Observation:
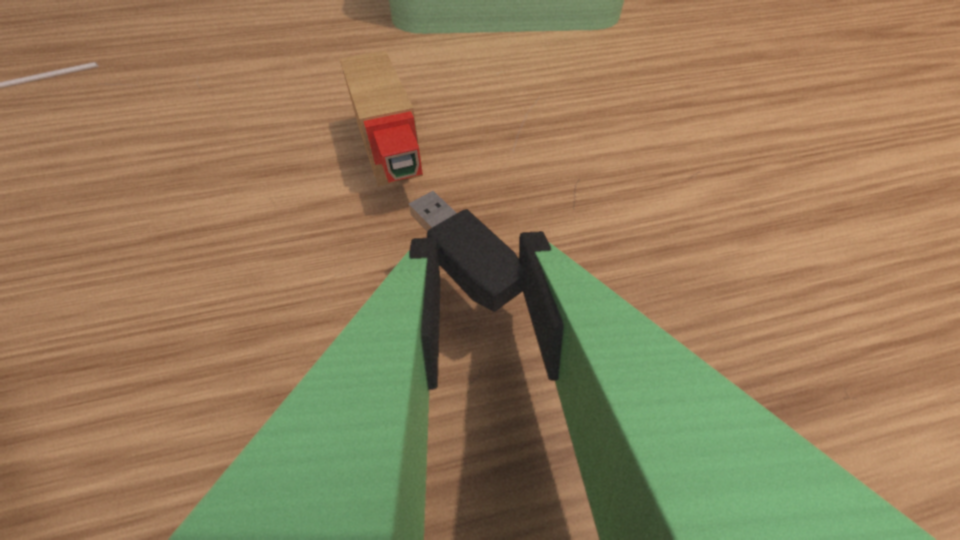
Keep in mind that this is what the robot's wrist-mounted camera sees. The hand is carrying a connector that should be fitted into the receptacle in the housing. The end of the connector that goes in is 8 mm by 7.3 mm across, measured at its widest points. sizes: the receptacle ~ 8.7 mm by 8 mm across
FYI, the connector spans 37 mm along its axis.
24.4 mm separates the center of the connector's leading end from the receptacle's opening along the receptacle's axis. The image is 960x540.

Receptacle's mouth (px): (403, 165)
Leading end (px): (421, 206)
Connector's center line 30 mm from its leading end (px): (491, 274)
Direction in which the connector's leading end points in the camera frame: [-0.63, -0.63, 0.45]
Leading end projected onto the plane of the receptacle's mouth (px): (400, 153)
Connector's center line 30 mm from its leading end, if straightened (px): (456, 291)
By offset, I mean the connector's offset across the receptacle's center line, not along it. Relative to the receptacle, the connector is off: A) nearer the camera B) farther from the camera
A
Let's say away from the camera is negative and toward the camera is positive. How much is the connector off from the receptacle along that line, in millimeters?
+4.9 mm
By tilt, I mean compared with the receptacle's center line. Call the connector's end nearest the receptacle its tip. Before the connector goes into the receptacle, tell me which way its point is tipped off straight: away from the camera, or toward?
Toward
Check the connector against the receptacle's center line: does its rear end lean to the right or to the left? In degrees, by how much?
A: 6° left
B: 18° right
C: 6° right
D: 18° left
B
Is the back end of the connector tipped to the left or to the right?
right
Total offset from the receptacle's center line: 4.9 mm
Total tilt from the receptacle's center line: 19°
